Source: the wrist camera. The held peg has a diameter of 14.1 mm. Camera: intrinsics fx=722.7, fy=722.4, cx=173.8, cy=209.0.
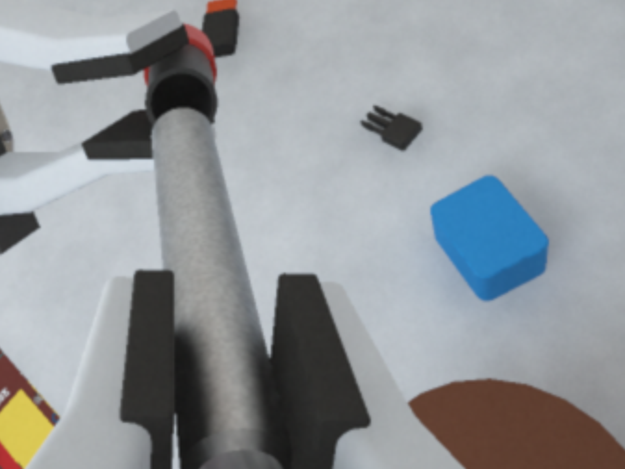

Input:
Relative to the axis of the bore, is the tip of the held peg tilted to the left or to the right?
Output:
left
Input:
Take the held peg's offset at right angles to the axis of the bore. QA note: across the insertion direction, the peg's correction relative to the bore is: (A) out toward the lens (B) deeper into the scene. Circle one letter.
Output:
A
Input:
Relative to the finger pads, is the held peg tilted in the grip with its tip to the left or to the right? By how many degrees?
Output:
4° left
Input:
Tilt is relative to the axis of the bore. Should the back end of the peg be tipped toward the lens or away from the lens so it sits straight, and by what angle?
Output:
Toward the lens, 8°
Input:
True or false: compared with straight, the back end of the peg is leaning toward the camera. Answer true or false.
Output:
false
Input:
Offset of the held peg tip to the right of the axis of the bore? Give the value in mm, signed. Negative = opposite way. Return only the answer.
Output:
0
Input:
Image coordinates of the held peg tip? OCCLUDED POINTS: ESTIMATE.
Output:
[181, 133]
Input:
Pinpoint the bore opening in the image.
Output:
[181, 103]
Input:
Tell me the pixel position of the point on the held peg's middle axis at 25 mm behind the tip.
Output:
[190, 187]
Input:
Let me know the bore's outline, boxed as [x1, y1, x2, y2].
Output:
[150, 73, 212, 133]
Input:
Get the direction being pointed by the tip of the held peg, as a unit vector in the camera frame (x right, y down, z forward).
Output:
[-0.06, -0.53, 0.85]
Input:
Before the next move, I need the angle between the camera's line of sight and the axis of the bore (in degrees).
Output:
15
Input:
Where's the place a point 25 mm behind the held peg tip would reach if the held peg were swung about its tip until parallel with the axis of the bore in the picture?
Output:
[183, 171]
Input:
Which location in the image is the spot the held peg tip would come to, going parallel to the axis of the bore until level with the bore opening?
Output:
[181, 121]
